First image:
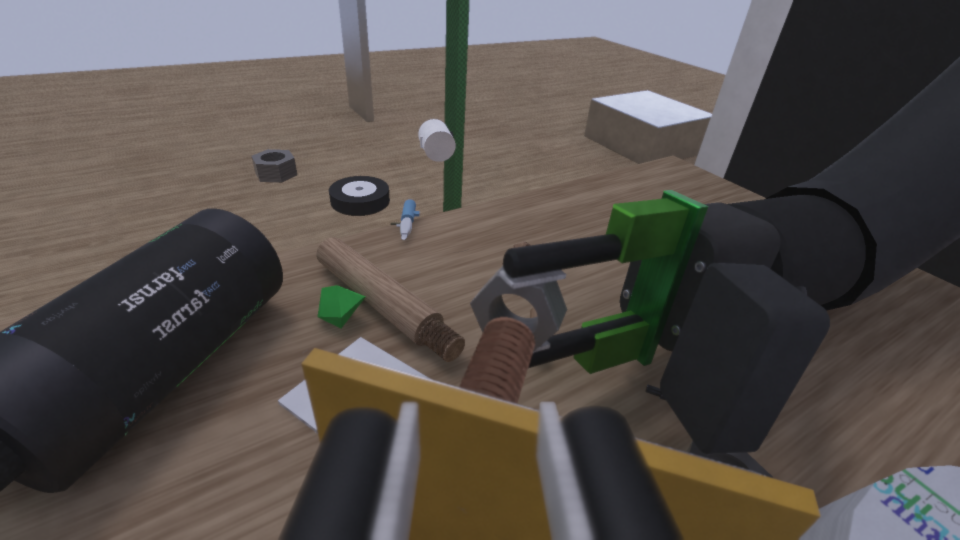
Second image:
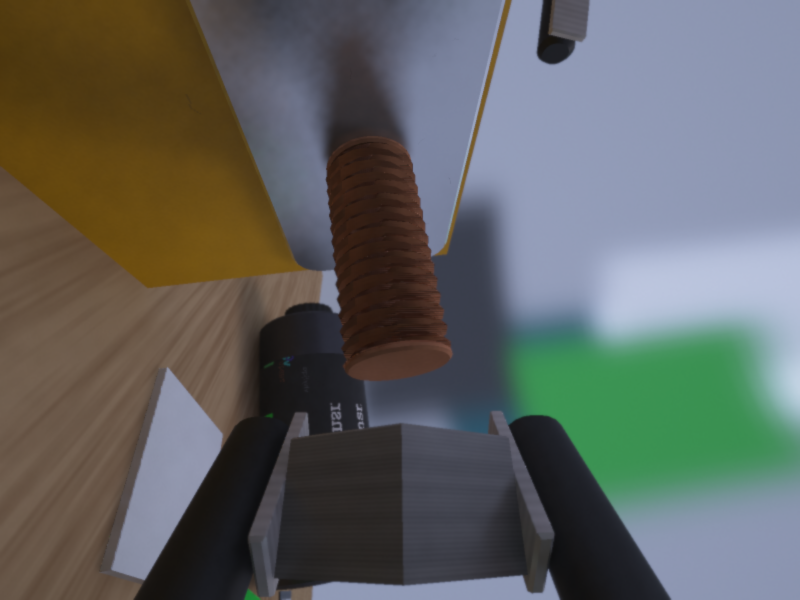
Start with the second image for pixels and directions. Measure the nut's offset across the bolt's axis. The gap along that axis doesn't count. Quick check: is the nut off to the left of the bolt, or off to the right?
It's off to the left.

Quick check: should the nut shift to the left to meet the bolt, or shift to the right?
It should shift to the right.

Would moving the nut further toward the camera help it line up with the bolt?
Yes

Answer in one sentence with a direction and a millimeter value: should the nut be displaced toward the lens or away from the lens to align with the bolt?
It should be displaced 1.8 mm toward the lens.

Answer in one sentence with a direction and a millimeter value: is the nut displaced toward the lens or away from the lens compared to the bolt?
It is displaced 1.8 mm away from the lens.

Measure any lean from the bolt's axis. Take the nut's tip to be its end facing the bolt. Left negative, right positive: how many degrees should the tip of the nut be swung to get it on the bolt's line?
-8°

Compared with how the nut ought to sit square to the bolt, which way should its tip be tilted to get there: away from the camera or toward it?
Toward it

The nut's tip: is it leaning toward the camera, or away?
away
